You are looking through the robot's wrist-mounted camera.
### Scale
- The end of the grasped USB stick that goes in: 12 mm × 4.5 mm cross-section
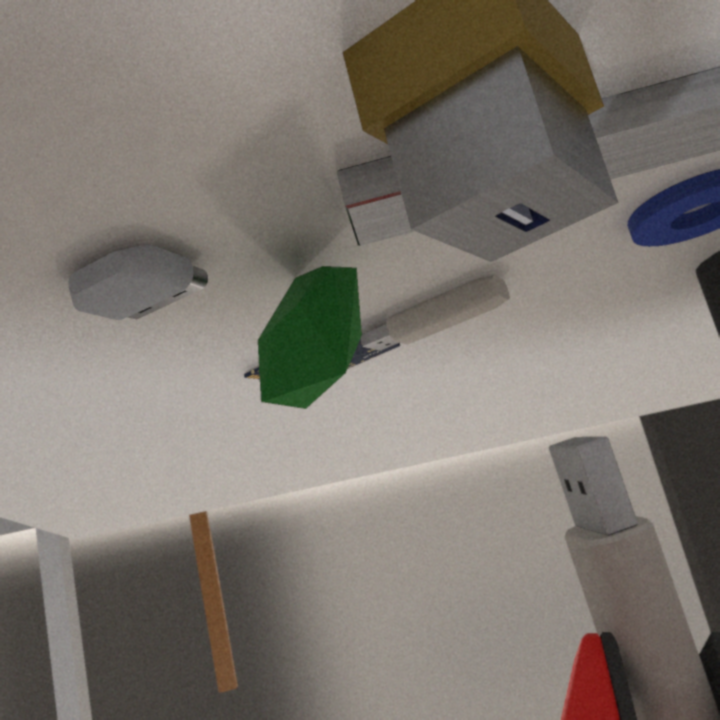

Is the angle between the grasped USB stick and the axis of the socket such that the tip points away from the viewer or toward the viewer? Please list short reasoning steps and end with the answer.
If it were straight, the grasped USB stick would be seen about 84° from end-on
It's seen about 96° from end-on
Its rear end leans 96 - 84 = 12° away from the viewer, so its tip points toward the viewer
So: toward
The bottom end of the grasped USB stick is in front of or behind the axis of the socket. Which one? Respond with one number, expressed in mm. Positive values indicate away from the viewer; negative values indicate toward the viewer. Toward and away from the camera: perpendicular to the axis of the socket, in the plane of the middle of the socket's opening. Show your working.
Tip at (576, 441), socket at (523, 218)
Gap along the axis ≈ 40.7 mm
Pushed straight in, it lands at (496, 179)
Its miss has a component of 45.7 px toward the viewer
Scale that way ≈ 2.51 px/mm
Offset = 45.7 / 2.51 = 18.2 mm
So: -18.2
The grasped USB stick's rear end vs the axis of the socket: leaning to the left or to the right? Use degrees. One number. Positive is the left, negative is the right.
-2
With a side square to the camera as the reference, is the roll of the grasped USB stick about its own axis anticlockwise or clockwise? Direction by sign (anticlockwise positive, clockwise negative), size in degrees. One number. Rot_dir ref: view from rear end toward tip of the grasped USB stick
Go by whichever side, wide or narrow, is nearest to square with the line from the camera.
-19
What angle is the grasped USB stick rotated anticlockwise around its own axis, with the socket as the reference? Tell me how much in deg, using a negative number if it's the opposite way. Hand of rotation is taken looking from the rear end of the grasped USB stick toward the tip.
-39
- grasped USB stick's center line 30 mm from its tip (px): (650, 655)
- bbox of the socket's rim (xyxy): [493, 202, 551, 232]
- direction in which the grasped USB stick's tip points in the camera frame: [-0.31, -0.95, 0.07]
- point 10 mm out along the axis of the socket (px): (540, 271)
